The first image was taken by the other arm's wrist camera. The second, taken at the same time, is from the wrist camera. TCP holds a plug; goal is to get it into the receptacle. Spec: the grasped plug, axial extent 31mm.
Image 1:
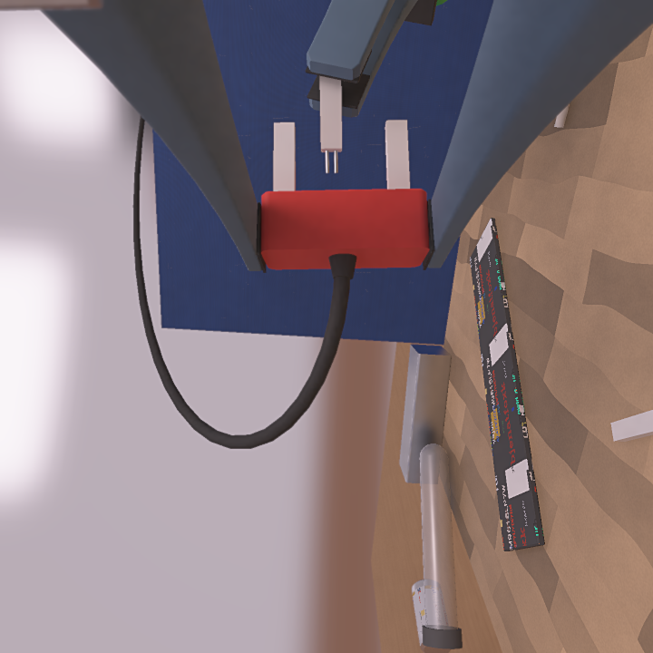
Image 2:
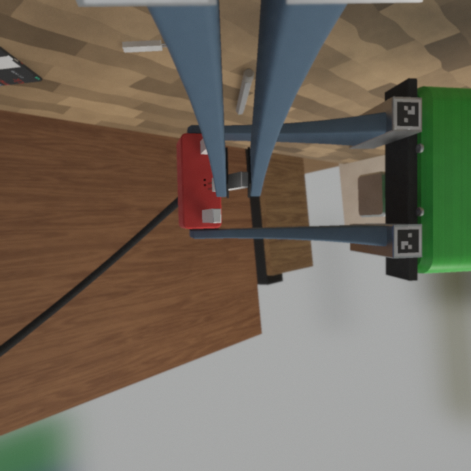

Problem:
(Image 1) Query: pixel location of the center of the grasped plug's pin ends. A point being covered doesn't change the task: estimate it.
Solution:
(331, 173)
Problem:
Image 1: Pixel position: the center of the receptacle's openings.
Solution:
(341, 201)
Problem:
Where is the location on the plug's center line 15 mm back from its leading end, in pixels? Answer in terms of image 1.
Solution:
(331, 119)
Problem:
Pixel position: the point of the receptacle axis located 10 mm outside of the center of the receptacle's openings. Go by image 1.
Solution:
(341, 168)
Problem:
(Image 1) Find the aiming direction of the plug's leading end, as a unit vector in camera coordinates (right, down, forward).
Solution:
[0.02, 0.99, 0.11]
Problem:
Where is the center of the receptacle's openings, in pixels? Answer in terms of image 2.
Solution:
(204, 182)
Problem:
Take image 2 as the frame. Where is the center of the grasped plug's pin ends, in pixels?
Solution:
(208, 186)
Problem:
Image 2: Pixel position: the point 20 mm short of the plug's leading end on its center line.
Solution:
(231, 182)
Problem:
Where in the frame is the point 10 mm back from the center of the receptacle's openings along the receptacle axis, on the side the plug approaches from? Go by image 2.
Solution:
(209, 180)
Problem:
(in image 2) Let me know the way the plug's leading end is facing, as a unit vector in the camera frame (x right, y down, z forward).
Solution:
[-0.53, -0.02, 0.84]
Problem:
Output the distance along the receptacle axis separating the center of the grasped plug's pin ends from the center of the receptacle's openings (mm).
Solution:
9
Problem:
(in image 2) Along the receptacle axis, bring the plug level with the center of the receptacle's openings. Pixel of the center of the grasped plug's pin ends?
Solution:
(204, 187)
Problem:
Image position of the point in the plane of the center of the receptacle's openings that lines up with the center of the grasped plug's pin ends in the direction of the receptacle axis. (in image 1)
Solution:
(332, 201)
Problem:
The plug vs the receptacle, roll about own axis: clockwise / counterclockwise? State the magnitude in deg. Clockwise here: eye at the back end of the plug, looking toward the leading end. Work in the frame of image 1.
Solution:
Unclear from this view: probably between 8 degrees clockwise and 25 degrees counterclockwise. A closer look or another angle would help.
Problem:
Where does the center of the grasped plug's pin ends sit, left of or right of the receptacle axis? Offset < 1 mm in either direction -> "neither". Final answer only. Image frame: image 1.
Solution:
Left
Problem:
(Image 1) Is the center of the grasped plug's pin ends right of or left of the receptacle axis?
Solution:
Left
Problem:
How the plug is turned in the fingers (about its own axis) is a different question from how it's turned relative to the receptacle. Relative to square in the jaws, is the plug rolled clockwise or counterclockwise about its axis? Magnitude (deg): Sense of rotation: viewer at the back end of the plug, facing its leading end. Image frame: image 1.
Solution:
Can't tell exactly from this view: probably between 6 degrees clockwise and 27 degrees counterclockwise. A closer look or another angle would help.
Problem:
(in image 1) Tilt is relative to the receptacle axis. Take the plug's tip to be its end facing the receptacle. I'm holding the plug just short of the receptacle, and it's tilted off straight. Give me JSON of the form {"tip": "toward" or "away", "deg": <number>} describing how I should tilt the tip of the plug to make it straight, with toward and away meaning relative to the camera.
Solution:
{"tip": "toward", "deg": 16}
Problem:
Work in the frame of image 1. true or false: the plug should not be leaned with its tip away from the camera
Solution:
true
